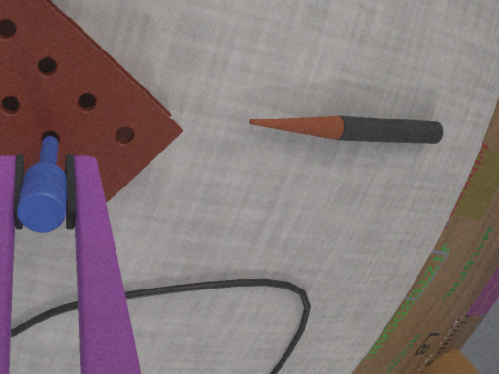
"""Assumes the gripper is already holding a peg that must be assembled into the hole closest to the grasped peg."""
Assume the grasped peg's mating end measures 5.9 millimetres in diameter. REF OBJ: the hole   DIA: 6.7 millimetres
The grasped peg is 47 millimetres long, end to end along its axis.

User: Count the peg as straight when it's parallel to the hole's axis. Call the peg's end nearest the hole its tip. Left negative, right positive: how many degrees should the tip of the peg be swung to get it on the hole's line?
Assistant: -3.5°
